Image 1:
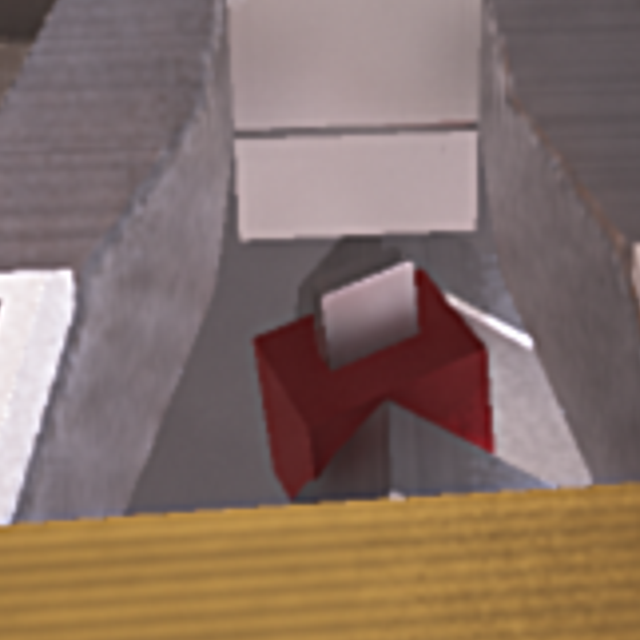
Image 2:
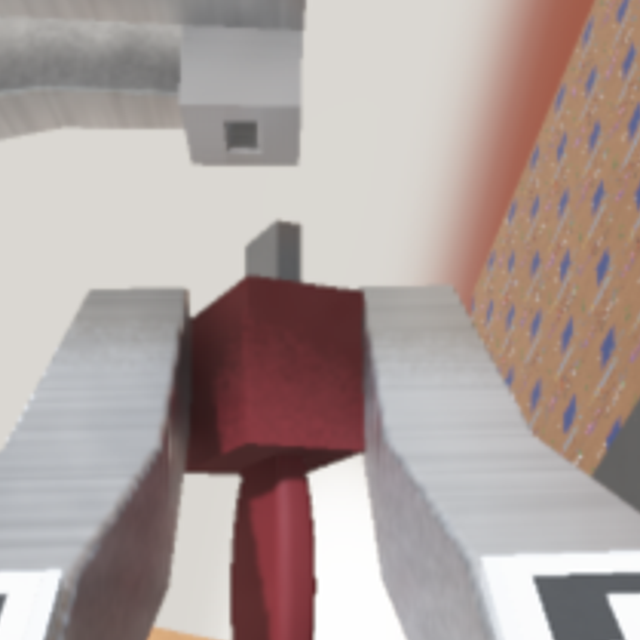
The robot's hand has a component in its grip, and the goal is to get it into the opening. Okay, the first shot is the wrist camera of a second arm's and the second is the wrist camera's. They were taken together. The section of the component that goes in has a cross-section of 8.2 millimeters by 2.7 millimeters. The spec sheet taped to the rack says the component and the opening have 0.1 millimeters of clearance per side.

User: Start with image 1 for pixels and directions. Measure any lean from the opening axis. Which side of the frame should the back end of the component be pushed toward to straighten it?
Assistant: Left

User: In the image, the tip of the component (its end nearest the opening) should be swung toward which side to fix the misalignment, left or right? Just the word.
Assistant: right

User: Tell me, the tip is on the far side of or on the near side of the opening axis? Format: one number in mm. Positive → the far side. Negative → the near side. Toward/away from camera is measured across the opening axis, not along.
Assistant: 3

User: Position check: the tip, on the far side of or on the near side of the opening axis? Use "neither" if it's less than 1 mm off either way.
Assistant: far side

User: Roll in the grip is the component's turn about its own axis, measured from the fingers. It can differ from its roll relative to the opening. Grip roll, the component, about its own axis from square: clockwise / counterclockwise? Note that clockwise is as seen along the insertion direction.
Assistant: clockwise

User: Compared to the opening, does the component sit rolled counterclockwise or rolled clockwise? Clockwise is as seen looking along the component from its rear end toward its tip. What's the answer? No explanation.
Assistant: clockwise

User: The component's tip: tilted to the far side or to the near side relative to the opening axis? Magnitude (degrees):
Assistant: 1 degree to the near side
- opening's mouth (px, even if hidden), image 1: (358, 186)
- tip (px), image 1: (360, 270)
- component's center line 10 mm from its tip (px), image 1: (371, 362)
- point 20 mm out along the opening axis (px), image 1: (361, 385)
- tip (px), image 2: (272, 234)
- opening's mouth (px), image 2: (243, 137)
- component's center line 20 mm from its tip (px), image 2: (272, 428)
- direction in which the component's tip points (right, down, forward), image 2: [-0.03, -0.93, 0.37]
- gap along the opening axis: 11 mm
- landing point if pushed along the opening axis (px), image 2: (273, 138)
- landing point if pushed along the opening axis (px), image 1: (358, 163)

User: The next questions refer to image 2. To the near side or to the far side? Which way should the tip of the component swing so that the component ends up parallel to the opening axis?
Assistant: near side

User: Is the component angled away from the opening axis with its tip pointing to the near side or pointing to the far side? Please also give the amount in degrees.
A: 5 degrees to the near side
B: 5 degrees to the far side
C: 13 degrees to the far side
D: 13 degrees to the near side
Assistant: B
